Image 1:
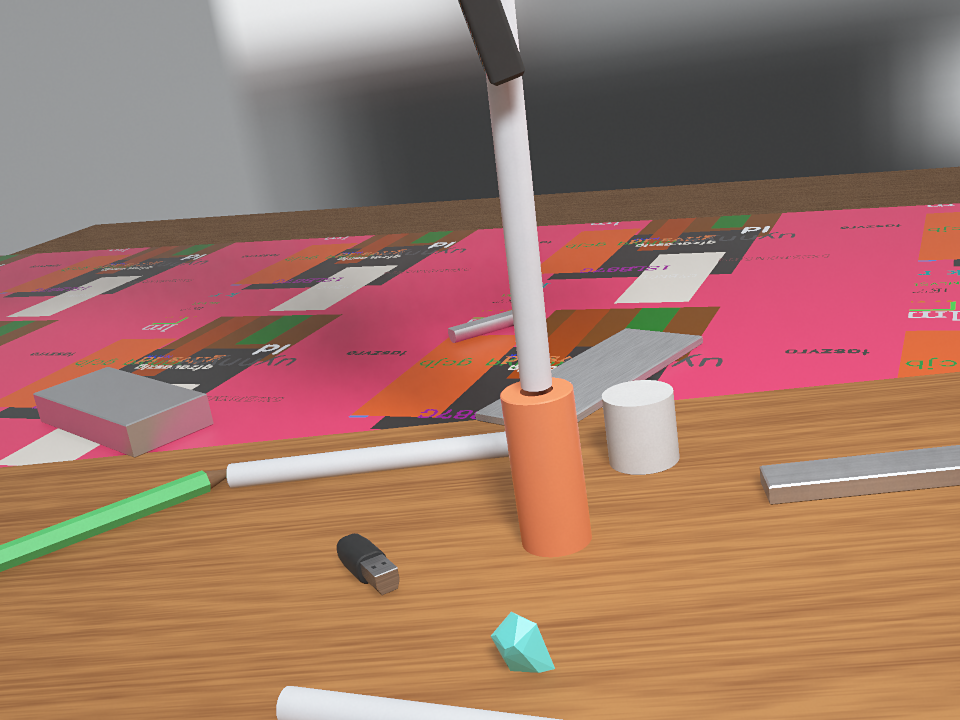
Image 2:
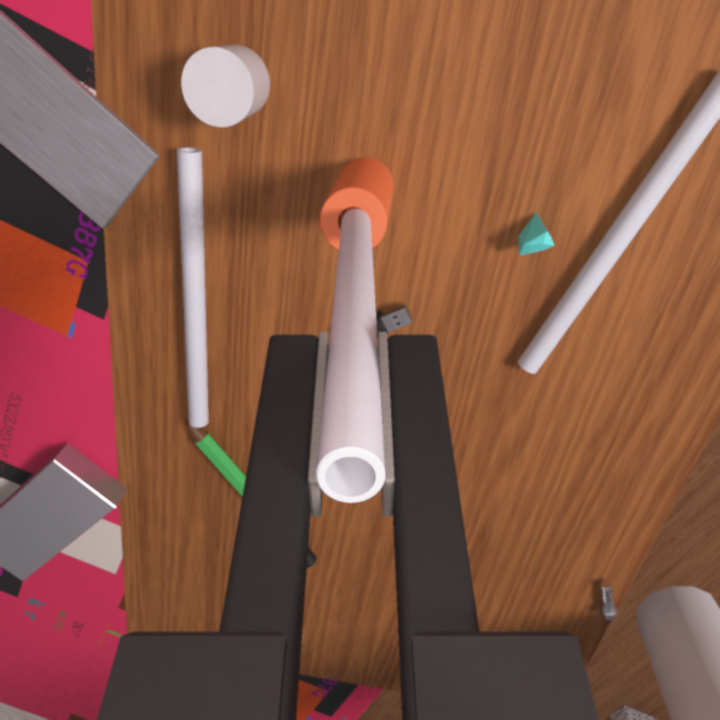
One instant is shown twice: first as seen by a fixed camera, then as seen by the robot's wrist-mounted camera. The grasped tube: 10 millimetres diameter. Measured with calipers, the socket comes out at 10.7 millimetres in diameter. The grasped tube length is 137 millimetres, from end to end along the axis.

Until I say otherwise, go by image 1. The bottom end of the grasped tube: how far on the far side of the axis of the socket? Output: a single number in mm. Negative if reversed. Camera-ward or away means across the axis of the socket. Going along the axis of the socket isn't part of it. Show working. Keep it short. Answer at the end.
Image 1: leading end at (536,384), socket at (536,390)
Image 2: leading end at (356,223), socket at (353,221)
Let g be the gap along the axis, d the offset away from image 1's camera, and s the offset to the right in image 1
s ≈ 0.2 mm
In image 1 it looks 1.7 mm out along the axis: 0.94 g + 0.35 d = 1.7
In image 2 it looks 1.1 mm across the axis (right is positive): -0.96 d - 0.27 s = 1.1
Solving: g = 2.3 mm, d = -1.2 mm
Final answer: -1.2
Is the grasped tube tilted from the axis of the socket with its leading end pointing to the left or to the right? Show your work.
Leading end at (536,384)
50 mm back along its center line: (520,232)
If it were straight, that would be at (515,229)
The difference has a component of 4.7 px to the right
At about 3.35 px/mm, that's 4.7 / 3.35 = 1.4 mm
Its back end leans asin(1.4 / 50) = 2° that way, so its leading end points to the left
Final answer: left
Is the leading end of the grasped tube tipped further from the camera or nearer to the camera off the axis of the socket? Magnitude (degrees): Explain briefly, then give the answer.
Leading end at (536,384)
50 mm back along its center line: (520,232)
If it were straight, that would be at (515,229)
The difference has a component of 3.1 px nearer to the camera
At about 0.7 px/mm, that's 3.1 / 0.7 = 4.4 mm
Its back end leans asin(4.4 / 50) = 5° that way, so its leading end points further from the camera
Final answer: 5 deg further
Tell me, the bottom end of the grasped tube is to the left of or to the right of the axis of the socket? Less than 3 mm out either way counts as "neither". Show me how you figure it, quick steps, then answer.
Leading end at (536,384), socket at (536,390)
Gap along the axis ≈ 2.3 mm
Pushed straight in, it lands at (537,391)
Its miss has a component of 0.8 px to the right
Scale that way ≈ 3.17 px/mm
Offset = 0.8 / 3.17 = 0.3 mm
Final answer: neither
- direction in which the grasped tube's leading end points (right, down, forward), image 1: [0.12, 0.91, 0.40]
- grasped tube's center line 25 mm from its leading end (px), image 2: (355,245)
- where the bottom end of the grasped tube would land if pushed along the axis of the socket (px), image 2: (356,221)
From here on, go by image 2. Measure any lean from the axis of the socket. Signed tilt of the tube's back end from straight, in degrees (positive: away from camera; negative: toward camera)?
-3°
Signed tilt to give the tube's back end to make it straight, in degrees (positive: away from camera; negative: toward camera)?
+3°
